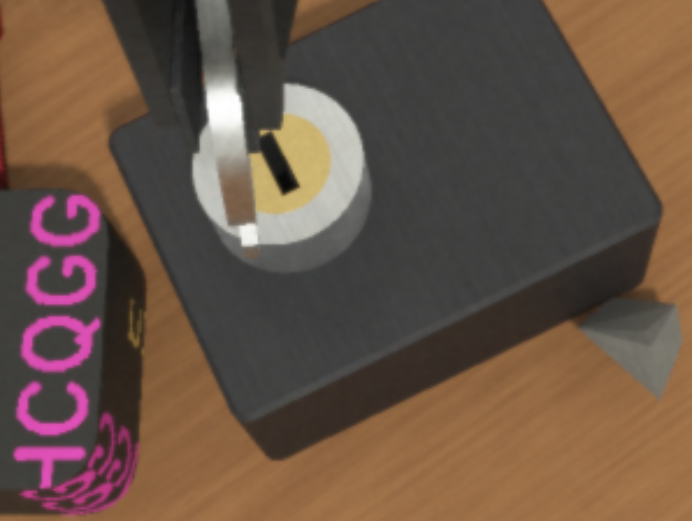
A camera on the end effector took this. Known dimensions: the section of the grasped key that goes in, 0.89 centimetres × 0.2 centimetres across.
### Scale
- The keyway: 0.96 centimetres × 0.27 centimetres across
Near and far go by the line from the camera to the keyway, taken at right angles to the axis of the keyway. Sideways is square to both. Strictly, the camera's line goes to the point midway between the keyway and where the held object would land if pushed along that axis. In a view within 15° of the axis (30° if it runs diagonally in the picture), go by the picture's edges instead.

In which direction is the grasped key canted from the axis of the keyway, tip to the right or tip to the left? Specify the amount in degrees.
7° left
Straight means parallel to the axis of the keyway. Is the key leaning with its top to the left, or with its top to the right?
Top to the right
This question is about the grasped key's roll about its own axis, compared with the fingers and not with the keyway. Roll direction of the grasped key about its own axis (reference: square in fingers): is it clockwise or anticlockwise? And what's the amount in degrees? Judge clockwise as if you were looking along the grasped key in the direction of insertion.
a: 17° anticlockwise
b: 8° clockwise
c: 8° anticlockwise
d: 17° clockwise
c
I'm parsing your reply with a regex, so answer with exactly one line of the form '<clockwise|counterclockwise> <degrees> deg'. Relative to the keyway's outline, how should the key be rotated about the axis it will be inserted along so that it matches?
counterclockwise 18 deg
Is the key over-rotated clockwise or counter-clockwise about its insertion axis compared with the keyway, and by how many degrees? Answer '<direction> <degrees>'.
clockwise 18
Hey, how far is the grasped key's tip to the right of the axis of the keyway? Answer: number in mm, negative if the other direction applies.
-7.4
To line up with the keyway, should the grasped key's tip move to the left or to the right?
right
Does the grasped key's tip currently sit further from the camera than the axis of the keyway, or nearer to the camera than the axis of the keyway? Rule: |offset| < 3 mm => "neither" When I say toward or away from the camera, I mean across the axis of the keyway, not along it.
nearer
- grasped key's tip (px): (250, 238)
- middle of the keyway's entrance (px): (277, 163)
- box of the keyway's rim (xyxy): [254, 130, 300, 196]
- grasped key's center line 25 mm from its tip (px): (236, 150)
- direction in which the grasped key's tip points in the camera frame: [0.01, 0.30, 0.95]
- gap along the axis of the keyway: 6.8 mm
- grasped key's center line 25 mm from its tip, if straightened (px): (212, 161)
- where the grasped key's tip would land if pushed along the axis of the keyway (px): (259, 256)
